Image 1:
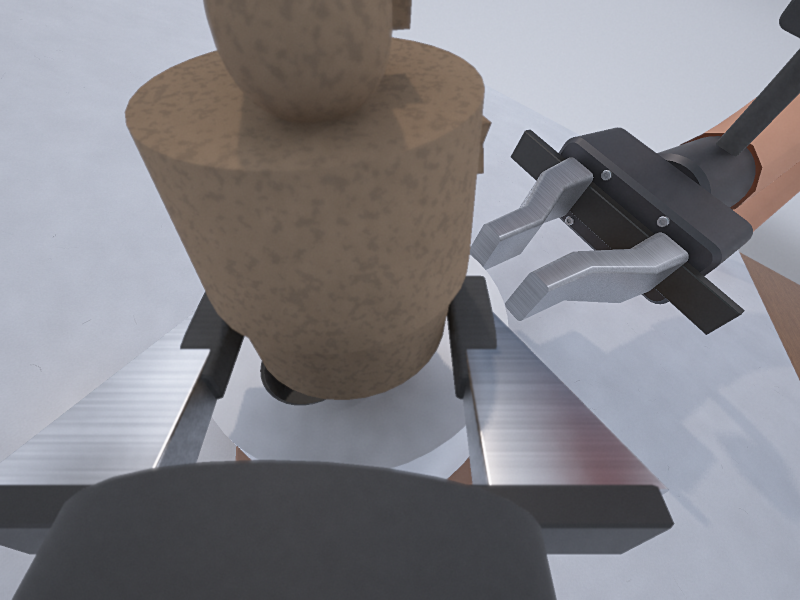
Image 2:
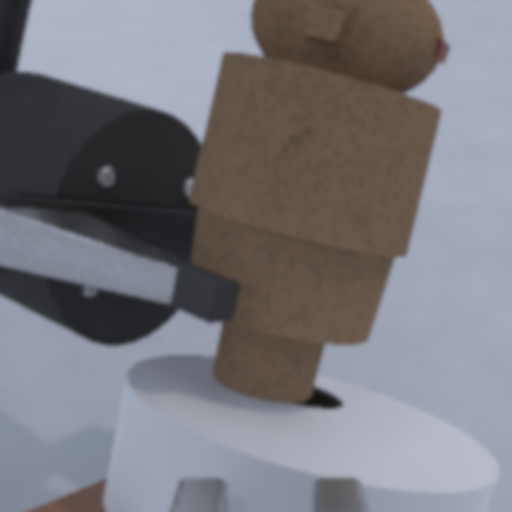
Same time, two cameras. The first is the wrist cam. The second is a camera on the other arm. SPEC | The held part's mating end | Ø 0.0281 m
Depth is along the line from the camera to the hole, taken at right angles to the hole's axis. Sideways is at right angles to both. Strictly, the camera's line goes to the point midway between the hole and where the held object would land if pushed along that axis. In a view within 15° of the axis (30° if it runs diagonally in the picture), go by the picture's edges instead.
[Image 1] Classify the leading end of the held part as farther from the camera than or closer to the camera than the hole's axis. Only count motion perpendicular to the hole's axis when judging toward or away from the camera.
closer

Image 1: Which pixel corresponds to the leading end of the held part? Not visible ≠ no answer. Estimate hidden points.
[358, 356]

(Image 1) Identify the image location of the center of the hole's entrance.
[310, 359]

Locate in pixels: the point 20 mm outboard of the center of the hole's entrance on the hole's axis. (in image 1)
[292, 319]

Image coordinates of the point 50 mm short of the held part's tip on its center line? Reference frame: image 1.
[335, 220]

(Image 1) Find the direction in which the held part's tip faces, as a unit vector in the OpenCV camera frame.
[0.01, 0.67, 0.74]

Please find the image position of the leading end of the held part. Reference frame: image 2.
[261, 384]

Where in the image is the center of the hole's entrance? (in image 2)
[292, 390]

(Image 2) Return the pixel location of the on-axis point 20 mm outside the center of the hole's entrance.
[310, 323]

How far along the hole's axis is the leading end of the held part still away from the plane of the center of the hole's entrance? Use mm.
2 mm

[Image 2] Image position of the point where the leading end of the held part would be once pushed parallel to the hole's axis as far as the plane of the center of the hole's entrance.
[259, 393]

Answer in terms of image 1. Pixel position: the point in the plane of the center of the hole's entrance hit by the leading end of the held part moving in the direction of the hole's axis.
[359, 360]

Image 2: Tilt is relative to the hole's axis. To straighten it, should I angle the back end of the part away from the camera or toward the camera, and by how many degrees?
Away from the camera, 3 degrees

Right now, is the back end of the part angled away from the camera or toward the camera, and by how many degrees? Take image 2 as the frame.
Toward the camera, 3 degrees

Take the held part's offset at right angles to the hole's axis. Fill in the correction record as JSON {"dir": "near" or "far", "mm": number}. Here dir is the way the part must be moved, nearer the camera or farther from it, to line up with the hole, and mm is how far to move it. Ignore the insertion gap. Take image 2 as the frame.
{"dir": "far", "mm": 13}

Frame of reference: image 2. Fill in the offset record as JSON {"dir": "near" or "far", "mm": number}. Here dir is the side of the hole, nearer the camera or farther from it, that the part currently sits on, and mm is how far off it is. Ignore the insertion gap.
{"dir": "near", "mm": 13}
